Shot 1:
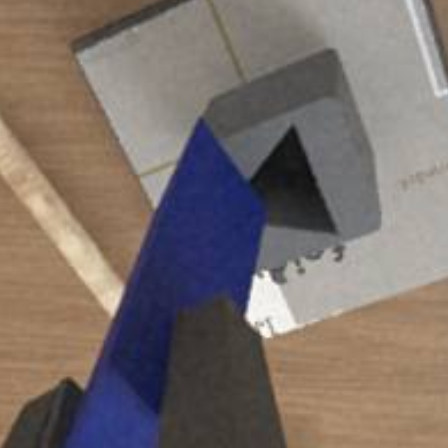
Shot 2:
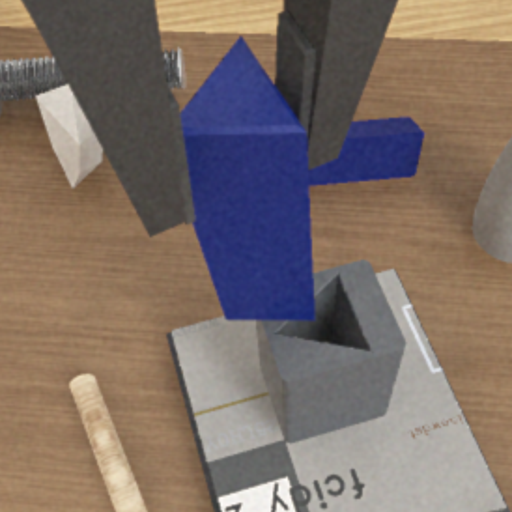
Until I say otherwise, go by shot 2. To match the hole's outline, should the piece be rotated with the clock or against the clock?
with
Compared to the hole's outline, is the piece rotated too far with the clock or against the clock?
against
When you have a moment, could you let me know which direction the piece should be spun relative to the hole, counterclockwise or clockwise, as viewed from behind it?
Clockwise
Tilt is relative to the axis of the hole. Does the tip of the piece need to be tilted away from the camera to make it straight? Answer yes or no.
no
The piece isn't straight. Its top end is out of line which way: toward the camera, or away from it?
toward
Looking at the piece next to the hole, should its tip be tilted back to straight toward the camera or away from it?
Its tip should be tilted back toward the camera.
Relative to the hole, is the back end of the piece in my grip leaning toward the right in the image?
No
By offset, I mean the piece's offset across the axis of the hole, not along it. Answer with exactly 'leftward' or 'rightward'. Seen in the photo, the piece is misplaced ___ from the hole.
leftward
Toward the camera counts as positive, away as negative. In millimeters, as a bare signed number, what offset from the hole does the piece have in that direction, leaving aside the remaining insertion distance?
-4.8
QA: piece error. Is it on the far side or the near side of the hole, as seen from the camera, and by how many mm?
Far side, 4.8 mm
